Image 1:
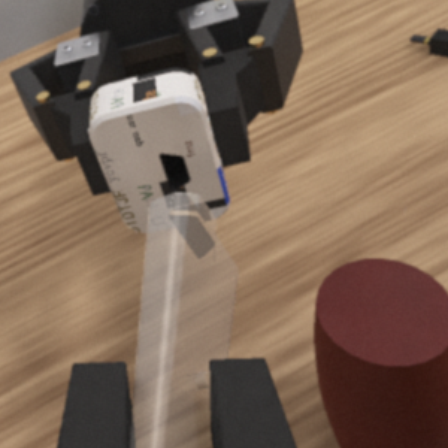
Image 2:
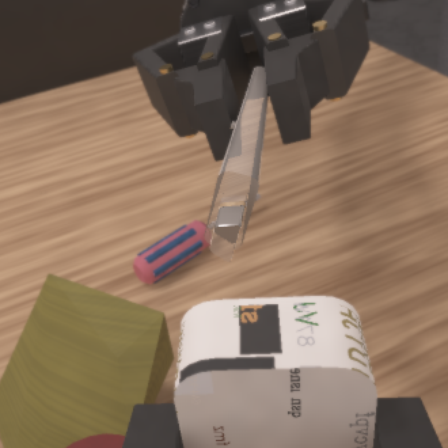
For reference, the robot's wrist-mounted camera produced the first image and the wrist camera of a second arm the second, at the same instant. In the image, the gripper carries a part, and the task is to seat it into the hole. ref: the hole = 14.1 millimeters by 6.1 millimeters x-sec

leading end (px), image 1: (197, 211)
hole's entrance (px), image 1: (176, 171)
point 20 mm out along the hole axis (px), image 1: (182, 220)
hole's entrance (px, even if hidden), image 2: (253, 379)
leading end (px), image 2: (223, 242)
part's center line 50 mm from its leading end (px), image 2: (250, 122)
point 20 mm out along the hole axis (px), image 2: (250, 304)
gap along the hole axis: 29 mm
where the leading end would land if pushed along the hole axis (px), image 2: (221, 343)
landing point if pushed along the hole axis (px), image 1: (185, 136)
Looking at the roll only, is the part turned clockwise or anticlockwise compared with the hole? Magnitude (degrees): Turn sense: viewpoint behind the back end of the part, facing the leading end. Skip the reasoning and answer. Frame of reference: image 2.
anticlockwise, 16 degrees
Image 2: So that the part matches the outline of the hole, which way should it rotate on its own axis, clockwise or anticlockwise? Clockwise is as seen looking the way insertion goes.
clockwise
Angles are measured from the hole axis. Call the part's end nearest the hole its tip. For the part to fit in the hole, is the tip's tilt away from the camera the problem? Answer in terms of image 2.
Yes
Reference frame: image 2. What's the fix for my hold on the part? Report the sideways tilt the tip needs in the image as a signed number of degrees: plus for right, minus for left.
8°
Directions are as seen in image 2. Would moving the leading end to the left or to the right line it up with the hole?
right
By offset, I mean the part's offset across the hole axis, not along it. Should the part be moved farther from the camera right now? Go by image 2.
Yes
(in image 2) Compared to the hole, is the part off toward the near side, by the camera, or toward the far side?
Toward the near side, 11 mm.
